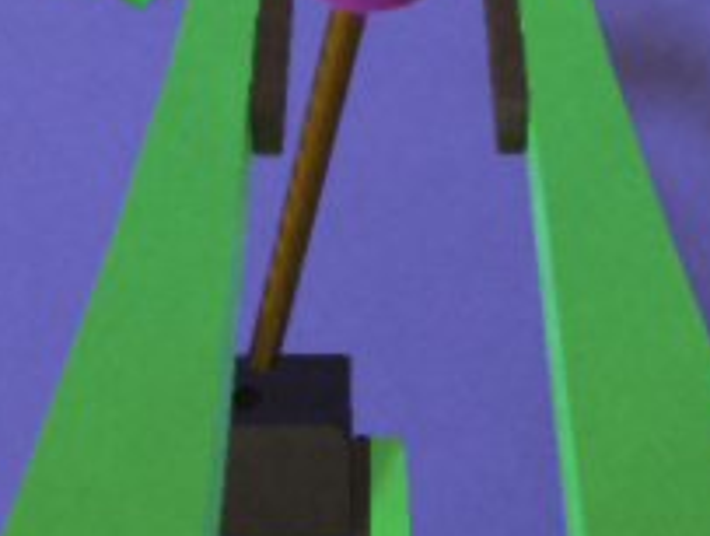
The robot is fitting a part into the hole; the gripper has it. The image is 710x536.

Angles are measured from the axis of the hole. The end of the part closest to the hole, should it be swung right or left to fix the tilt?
It should be swung right.
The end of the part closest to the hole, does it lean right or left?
It leans left.
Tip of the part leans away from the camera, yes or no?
Yes
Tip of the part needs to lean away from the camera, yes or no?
No
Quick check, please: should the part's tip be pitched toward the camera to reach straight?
Yes
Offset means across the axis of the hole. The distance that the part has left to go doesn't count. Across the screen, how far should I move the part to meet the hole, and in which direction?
2.2 mm to the left
